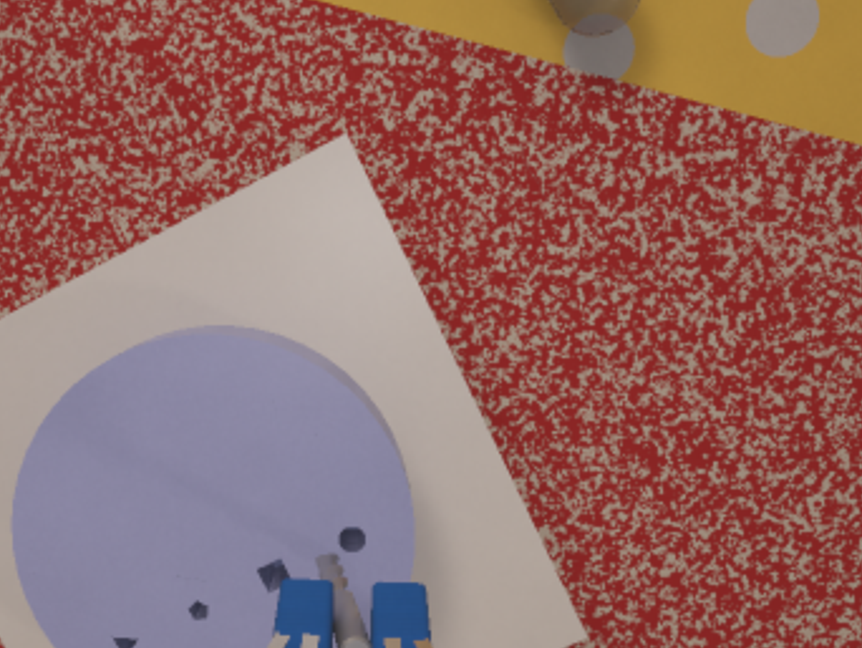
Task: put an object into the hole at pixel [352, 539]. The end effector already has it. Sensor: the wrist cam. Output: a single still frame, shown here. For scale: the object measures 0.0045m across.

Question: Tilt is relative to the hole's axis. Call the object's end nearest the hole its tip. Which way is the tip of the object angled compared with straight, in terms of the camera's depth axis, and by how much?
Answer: Away from the camera, 5.8°

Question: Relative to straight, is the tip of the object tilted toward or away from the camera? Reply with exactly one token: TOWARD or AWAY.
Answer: AWAY

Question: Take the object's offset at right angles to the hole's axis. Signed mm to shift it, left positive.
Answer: -4.3 mm

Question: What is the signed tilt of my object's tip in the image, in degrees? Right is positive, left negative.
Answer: -4.4°

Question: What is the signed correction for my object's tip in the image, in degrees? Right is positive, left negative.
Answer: 4.4°

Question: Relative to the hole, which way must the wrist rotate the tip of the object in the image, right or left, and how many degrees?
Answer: Right, 4.4 degrees

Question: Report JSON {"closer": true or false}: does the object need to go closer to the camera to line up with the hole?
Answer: {"closer": true}

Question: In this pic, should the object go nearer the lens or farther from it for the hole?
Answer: Nearer

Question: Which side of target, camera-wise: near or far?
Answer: Far.
